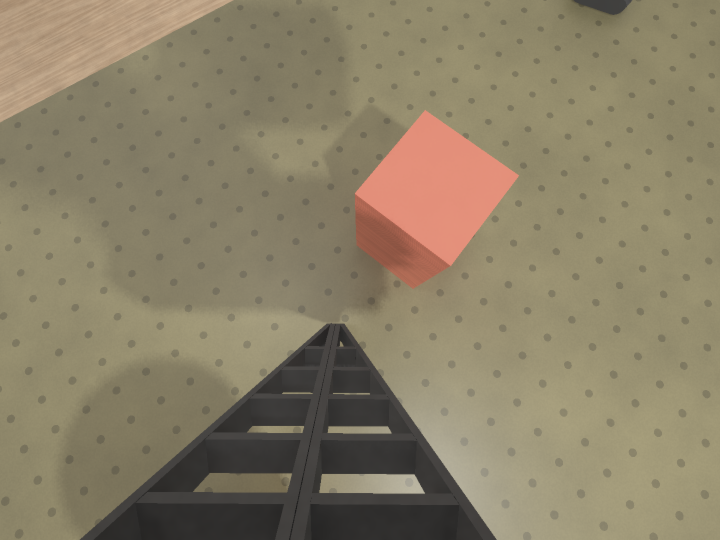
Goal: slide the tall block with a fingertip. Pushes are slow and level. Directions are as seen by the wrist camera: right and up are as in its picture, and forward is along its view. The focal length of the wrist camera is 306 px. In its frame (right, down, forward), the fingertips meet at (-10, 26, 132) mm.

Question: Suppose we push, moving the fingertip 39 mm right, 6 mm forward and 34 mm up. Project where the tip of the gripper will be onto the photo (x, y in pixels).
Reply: (424, 252)

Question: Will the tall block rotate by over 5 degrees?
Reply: Yes

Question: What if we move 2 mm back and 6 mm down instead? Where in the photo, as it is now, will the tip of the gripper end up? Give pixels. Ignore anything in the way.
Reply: (335, 347)

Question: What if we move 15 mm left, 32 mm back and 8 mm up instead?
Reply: (283, 325)
